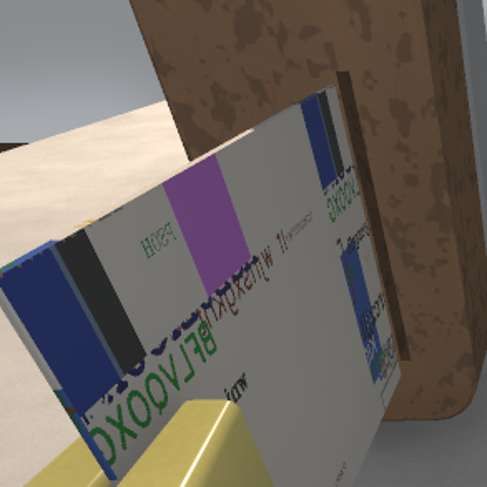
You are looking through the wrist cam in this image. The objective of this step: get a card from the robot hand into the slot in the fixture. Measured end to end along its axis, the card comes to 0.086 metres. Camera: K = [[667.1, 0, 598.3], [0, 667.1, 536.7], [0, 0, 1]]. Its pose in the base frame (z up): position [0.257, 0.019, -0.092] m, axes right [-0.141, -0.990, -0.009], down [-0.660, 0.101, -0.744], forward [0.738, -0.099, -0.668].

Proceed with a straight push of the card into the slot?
Yes. It's lined up and straight, so push it straight in.

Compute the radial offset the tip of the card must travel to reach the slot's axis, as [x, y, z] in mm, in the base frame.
[0.0, 0.3, 0.1]

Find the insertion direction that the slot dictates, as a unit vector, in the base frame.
[0.99, -0.14, 0.00]

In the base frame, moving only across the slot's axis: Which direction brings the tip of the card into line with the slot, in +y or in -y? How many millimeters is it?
+y, 0.3 mm

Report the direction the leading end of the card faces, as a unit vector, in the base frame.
[0.99, -0.14, 0.00]

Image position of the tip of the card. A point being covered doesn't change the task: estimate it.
(370, 249)

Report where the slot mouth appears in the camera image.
(378, 235)

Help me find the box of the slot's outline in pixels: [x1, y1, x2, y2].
[335, 71, 411, 360]

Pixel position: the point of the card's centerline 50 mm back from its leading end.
(281, 374)

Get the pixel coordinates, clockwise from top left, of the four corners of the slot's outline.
(335, 71), (349, 71), (411, 360), (400, 360)

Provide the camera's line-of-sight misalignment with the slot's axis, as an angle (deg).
24°

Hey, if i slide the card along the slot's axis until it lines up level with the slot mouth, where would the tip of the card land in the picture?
(380, 236)
